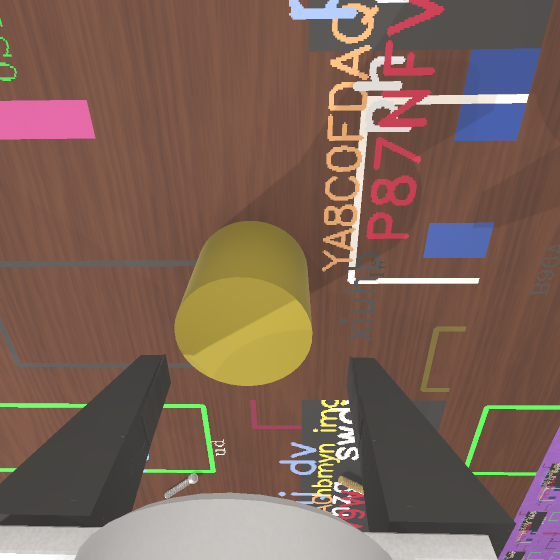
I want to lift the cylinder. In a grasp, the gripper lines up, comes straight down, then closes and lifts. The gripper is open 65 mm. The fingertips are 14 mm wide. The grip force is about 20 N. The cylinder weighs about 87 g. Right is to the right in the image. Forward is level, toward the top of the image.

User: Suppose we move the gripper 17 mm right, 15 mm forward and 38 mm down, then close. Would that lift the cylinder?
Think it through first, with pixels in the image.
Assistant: Open fingertips: [226, 280] and [381, 282]
Their height above the table: 18 mm
Way in: a finger hits the cylinder at [213, 306].
Answer: No.

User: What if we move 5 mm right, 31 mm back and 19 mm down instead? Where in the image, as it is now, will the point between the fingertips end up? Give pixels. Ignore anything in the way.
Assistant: [273, 392]

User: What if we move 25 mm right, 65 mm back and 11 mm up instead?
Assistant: [319, 503]

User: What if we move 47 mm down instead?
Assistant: [264, 297]

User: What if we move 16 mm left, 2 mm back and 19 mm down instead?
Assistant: [221, 339]

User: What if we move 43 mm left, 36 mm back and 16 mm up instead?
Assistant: [144, 469]

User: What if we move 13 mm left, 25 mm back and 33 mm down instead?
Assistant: [236, 359]

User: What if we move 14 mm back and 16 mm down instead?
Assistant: [261, 369]

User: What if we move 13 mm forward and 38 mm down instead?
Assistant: [262, 283]
